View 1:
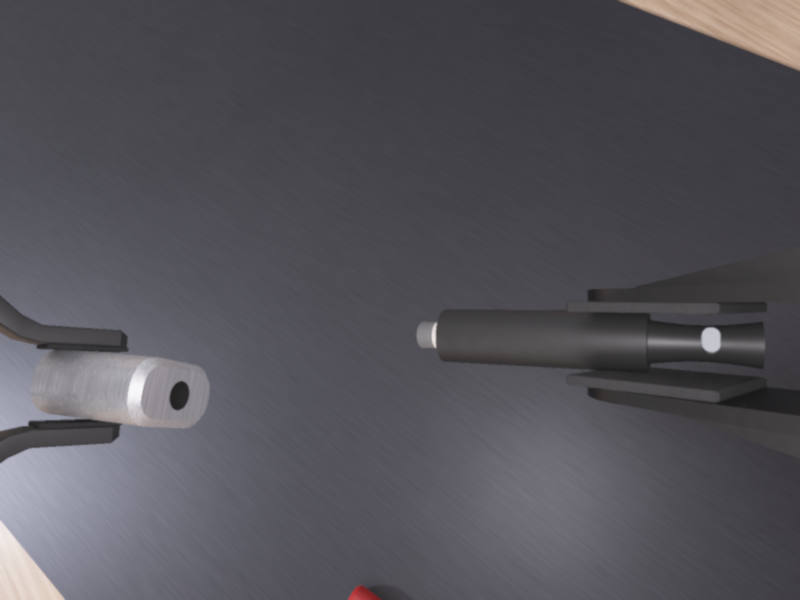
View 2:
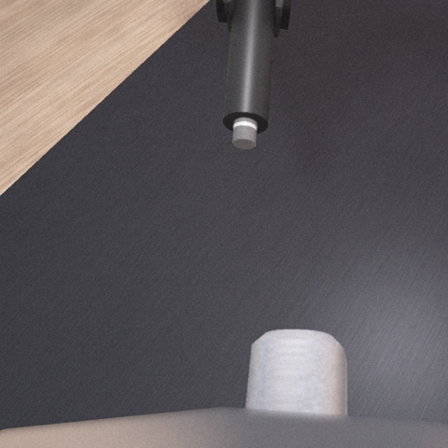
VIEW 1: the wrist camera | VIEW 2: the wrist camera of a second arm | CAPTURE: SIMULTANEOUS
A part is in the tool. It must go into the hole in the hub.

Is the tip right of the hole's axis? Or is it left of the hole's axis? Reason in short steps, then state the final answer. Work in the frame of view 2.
Tip at x=244, y=144, hole at x=304, y=347
Gap along the axis ≈ 52.0 mm
Pushed straight in, it lands at x=216, y=358
Its miss has a component of 86.7 px left
Scale that way ≈ 5.39 px/mm
Offset = 86.7 / 5.39 = 16.1 mm
So: left
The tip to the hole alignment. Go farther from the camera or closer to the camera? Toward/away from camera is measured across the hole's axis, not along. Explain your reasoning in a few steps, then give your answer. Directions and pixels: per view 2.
View 2: tip at x=244, y=144, hole at x=304, y=347
View 1: tip at x=422, y=334, hole at x=179, y=395
Let g be the gap along the axis, d the offset away from view 2's camera, and s the offset to the right in view 2
s ≈ -16.1 mm
In view 2 it looks 47.9 mm out along the axis: 0.98 g - 0.22 d - 0.02 s = 47.9
In view 1 it looks 47.2 mm out along the axis: 0.78 g + 0.61 d + 0.13 s = 47.2
Solving: g = 51.8 mm, d = 14.6 mm
So: closer
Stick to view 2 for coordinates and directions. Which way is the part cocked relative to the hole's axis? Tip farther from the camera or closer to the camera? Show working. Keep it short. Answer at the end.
Tip at x=244, y=144
30 mm back along its center line: x=251, y=42
If it were straight, that would be at x=255, y=55
The difference has a component of 13.4 px closer to the camera
At about 2.84 px/mm, that's 13.4 / 2.84 = 4.7 mm
Its tail end leans asin(4.7 / 30) = 9° that way, so its tip points farther from the camera
So: farther
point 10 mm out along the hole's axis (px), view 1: x=217, y=399
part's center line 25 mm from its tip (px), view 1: x=535, y=338
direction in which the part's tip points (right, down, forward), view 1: [-0.89, 0.00, 0.47]
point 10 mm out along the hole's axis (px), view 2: x=307, y=292
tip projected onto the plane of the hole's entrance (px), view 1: x=222, y=322
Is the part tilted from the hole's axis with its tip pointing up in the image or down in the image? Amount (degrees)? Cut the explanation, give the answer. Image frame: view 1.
1 deg down
